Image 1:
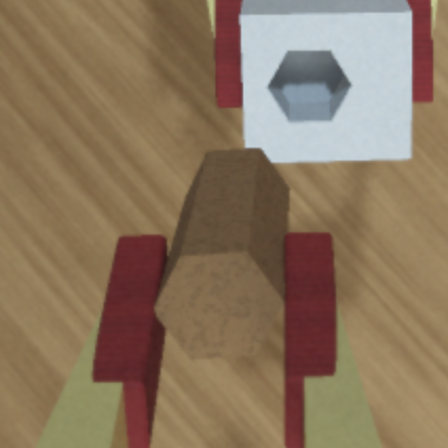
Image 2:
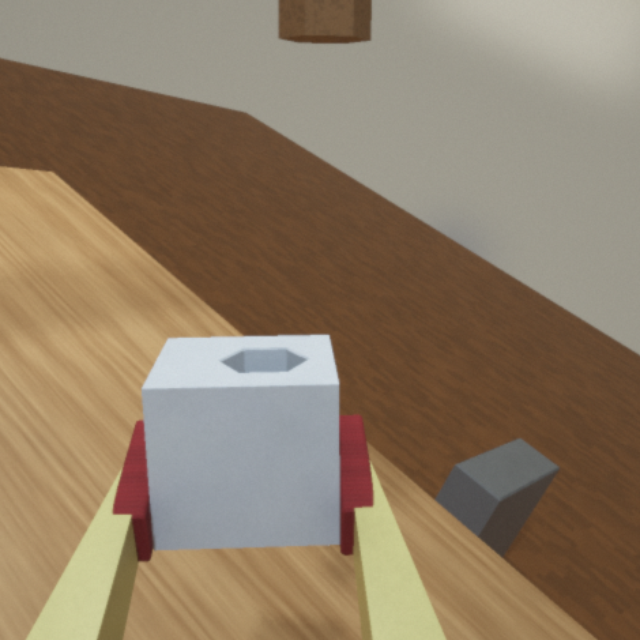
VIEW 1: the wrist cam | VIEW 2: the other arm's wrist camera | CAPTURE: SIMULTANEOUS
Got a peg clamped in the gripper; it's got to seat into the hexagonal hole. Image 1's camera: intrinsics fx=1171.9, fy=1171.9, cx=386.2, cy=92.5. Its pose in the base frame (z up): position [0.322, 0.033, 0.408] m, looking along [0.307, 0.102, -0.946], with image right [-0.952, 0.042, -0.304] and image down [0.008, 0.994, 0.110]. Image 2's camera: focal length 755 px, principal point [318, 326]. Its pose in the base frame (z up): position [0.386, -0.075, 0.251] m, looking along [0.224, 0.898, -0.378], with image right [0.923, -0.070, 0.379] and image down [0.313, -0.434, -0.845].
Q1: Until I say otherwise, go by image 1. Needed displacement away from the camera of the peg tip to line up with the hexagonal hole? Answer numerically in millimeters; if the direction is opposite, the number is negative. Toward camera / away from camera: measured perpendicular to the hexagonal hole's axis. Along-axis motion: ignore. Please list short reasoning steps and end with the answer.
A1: Image 1: tip at [238, 191], hexagonal hole at [309, 86]
Image 2: tip at [324, 39], hexagonal hole at [264, 359]
Let g be the gap along the axis, d the offset away from image 1's camera, and s the offset to the right in image 1
s ≈ -12.3 mm
In image 1 it looks 15.6 mm out along the axis: 0.27 g + 0.96 d + 0.09 s = 15.6
In image 2 it looks 55.7 mm out along the axis: 0.95 g + 0.31 d + 0.02 s = 55.7
Solving: g = 58.6 mm, d = 0.9 mm
Answer: -0.9
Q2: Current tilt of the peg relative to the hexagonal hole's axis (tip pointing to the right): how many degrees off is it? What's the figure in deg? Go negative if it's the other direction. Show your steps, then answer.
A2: Tip at [238, 191]
30 mm back along its center line: [224, 272]
If it were straight, that would be at [229, 272]
The difference has a component of 4.8 px to the left
At about 7.65 px/mm, that's 4.8 / 7.65 = 0.6 mm
Its tail end leans asin(0.6 / 30) = 1° that way, so its tip points to the right
Answer: 1
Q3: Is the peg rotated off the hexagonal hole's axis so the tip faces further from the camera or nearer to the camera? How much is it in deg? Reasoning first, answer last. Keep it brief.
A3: If it were straight, the peg would be seen about 21° from end-on
It's seen about 21° from end-on
Its tail end leans 21 - 21 = 0°
Answer: 0 degrees
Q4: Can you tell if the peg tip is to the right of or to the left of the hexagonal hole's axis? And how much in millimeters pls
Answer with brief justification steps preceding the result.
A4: Tip at [238, 191], hexagonal hole at [309, 86]
Gap along the axis ≈ 58.6 mm
Pushed straight in, it lands at [249, 89]
Its miss has a component of 60.2 px to the left
Scale that way ≈ 4.91 px/mm
Offset = 60.2 / 4.91 = 12.3 mm
Answer: Left, 12.3 mm
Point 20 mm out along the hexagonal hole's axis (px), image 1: [311, 115]
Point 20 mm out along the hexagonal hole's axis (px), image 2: [261, 258]
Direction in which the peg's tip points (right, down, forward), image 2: [-0.01, 0.96, 0.27]
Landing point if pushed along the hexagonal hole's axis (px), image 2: [326, 357]
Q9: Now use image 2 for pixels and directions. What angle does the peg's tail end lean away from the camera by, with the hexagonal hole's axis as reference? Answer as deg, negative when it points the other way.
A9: 0
